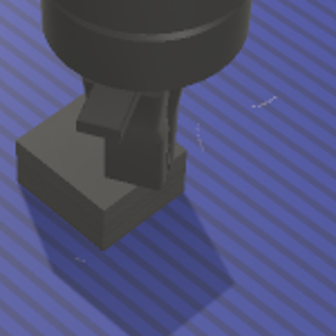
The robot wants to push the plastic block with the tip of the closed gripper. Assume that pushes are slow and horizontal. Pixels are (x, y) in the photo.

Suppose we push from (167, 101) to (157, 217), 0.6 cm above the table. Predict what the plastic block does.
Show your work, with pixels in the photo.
In the photo, it goes mostly down.
The center of mass is at (100, 166). Projected to the push's height, it's at (100, 177).
The push's line passes right of the center of mass.
Pushing down, right of the center of mass, turns it clockwise.
Answer: It slides, and turns clockwise by about 40° (seen from above).
